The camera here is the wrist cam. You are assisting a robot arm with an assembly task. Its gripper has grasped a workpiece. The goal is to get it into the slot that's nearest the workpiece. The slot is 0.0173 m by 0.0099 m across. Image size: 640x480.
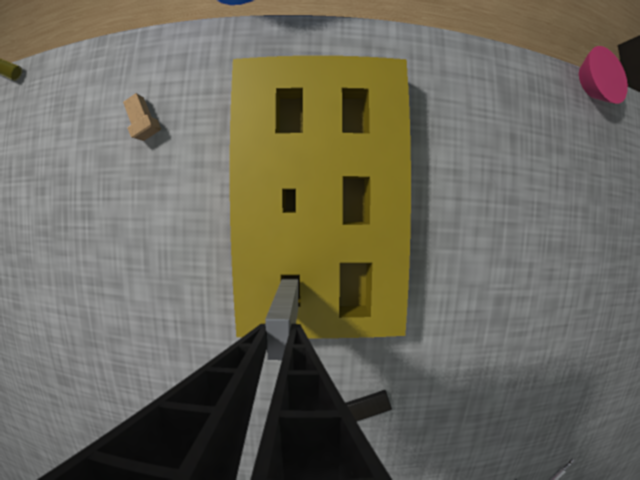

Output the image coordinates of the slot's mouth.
(290, 291)
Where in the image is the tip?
(290, 294)
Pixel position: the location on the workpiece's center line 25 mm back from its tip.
(286, 309)
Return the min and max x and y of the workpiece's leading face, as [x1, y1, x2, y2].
[281, 279, 298, 308]
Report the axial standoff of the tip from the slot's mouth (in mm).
3.6
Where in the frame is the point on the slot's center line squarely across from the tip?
(290, 293)
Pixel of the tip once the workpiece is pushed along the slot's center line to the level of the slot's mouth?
(290, 292)
